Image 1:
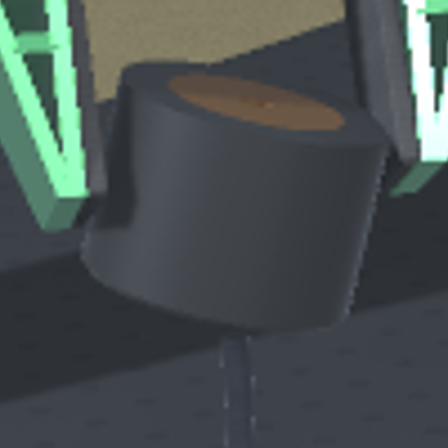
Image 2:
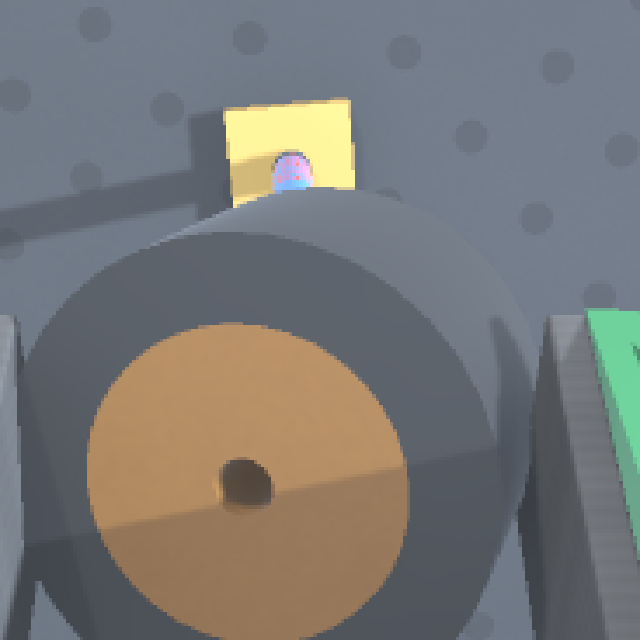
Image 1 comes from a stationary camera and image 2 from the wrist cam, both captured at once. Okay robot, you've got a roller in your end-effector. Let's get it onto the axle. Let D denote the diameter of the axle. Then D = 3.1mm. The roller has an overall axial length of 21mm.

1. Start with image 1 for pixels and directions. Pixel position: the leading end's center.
(213, 288)
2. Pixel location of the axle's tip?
(235, 335)
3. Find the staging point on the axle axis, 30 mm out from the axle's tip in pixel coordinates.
(220, 67)
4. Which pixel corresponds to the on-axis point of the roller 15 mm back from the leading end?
(243, 157)
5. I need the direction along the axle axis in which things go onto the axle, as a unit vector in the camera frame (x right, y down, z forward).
[0.05, 0.93, 0.35]
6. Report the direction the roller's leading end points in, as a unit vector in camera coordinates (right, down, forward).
[-0.22, 0.92, 0.33]
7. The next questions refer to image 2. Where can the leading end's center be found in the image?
(331, 397)
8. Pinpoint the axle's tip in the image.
(300, 376)
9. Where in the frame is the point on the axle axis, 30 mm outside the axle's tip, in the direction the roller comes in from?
(306, 526)
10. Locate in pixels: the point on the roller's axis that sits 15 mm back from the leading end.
(272, 457)
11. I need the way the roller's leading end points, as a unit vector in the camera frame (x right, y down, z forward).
[0.27, -0.25, 0.93]
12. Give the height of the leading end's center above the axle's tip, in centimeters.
0.56
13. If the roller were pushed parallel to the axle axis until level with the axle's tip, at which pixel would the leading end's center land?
(329, 375)
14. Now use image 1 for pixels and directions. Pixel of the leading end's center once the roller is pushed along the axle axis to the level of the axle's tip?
(216, 338)
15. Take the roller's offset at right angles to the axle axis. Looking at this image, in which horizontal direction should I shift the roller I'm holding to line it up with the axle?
To the right.
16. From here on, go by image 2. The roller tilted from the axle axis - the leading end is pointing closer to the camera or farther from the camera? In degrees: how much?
3.1 degrees farther
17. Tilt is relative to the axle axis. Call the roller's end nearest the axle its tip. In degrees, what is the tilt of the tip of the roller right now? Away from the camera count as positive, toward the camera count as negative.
+3.1°
